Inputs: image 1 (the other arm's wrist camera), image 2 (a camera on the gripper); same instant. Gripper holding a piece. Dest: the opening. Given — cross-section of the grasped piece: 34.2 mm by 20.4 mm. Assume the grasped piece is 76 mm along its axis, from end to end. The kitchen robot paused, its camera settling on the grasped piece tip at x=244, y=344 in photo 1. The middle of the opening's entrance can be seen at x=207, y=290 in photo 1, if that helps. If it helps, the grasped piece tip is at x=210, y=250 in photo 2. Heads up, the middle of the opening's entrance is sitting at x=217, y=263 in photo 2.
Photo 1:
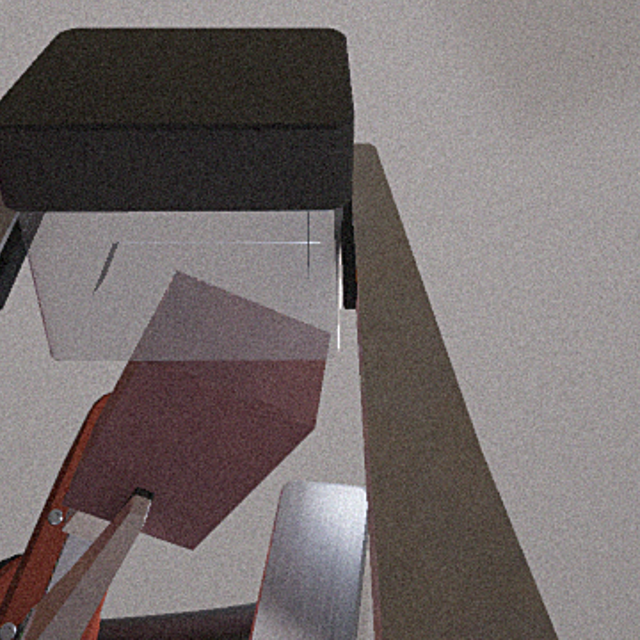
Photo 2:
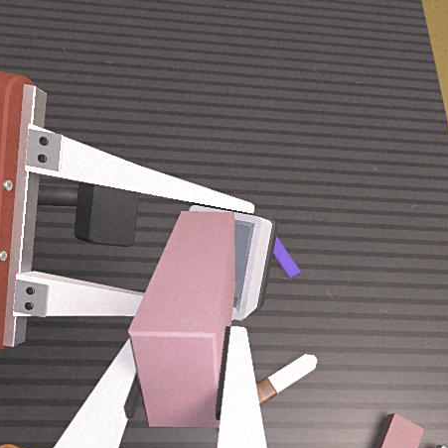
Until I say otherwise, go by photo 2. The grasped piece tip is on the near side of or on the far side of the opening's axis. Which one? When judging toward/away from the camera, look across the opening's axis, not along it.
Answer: Near side
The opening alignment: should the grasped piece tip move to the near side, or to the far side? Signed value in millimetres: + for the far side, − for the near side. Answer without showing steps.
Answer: 1.6
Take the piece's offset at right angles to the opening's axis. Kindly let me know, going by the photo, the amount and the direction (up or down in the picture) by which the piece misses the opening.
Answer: Up, 6.1 mm
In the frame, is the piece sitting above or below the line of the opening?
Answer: Above
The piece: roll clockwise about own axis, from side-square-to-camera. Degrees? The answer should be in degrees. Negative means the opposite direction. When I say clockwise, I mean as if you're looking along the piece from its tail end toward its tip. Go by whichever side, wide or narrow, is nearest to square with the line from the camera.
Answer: -14
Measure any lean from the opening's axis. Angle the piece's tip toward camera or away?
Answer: toward
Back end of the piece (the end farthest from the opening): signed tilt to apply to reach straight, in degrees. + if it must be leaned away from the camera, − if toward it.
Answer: 6°
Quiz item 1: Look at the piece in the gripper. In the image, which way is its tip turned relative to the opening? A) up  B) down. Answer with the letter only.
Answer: A
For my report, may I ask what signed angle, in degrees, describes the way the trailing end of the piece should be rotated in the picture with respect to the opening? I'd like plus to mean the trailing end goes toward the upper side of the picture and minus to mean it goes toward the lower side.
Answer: +27°
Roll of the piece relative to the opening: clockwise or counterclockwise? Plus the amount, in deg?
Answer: Counterclockwise, 7 degrees
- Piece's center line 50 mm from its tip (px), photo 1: x=170, y=446
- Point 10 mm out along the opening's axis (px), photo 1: x=210, y=331
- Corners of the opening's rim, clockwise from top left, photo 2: x=198, y=217, x=249, y=226, x=235, y=308, x=186, y=298
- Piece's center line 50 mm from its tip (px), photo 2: x=192, y=324
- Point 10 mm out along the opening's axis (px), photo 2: x=210, y=264
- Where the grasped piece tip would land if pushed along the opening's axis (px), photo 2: x=218, y=249
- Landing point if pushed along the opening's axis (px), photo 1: x=241, y=291
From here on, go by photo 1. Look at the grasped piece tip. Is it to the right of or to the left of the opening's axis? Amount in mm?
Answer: Right, 6.2 mm
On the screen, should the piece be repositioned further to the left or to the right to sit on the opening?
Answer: It should be repositioned further to the left.
